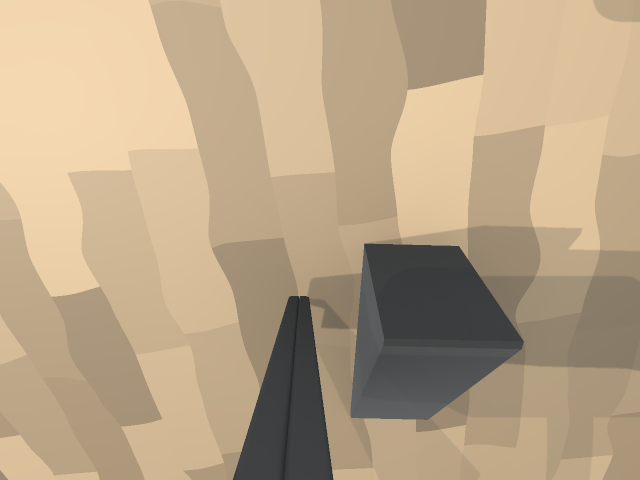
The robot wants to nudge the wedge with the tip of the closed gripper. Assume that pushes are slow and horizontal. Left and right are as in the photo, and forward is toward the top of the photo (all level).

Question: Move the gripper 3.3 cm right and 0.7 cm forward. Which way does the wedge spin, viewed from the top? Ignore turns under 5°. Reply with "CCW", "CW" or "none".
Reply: CW

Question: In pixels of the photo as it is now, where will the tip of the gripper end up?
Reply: (406, 286)

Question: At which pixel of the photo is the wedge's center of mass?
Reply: (411, 343)

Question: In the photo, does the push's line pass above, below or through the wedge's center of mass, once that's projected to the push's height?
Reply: Above it
